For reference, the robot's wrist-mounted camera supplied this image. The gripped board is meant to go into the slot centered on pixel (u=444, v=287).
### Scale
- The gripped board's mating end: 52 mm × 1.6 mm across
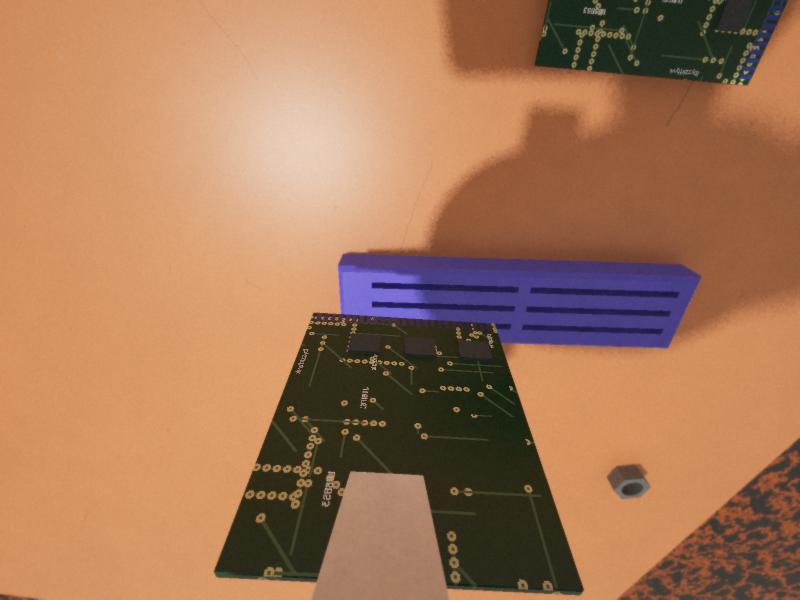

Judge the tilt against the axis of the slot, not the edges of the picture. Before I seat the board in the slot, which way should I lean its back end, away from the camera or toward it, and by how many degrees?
Toward the camera, by 4 degrees.
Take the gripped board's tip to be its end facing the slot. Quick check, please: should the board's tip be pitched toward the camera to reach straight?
No
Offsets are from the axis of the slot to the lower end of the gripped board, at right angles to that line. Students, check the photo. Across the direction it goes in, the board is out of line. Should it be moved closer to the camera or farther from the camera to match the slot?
Farther
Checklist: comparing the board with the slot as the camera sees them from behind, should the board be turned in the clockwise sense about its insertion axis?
No
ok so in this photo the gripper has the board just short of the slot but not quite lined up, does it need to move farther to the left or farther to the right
farther to the right
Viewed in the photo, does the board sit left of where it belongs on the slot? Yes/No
Yes
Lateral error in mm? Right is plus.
-14 mm
